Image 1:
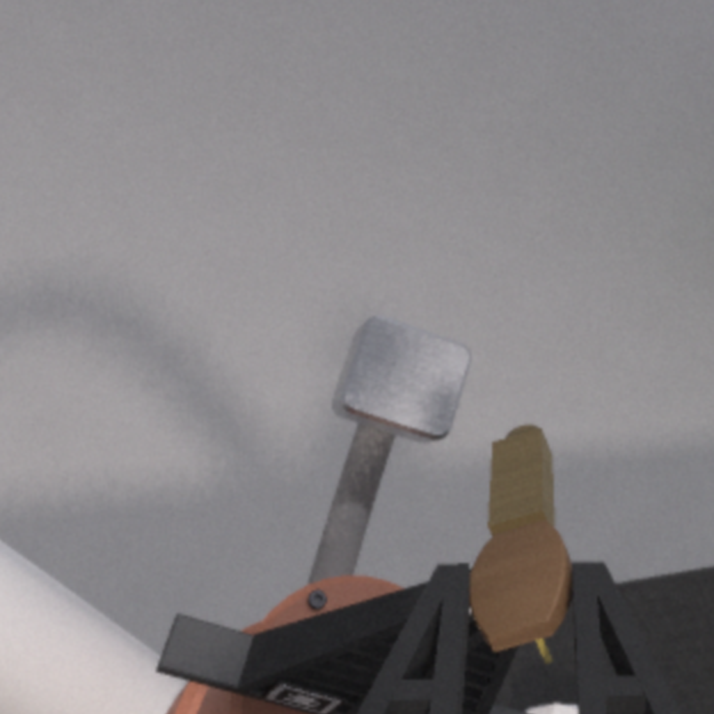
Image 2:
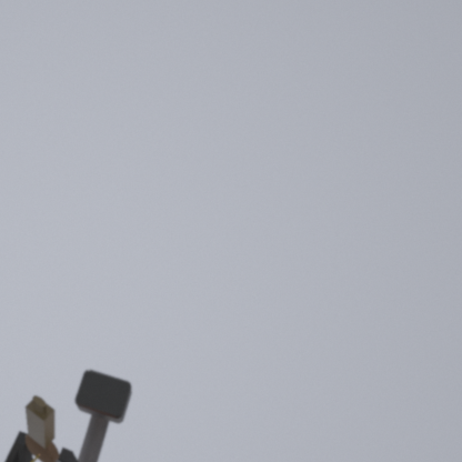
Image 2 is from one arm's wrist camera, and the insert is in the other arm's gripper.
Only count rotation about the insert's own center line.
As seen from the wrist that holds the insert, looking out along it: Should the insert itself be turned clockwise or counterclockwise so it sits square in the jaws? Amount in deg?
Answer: 18° clockwise

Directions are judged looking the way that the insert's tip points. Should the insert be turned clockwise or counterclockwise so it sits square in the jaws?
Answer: clockwise

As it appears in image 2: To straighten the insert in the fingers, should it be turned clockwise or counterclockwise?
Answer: counterclockwise

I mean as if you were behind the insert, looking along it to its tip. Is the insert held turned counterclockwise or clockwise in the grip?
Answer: counterclockwise
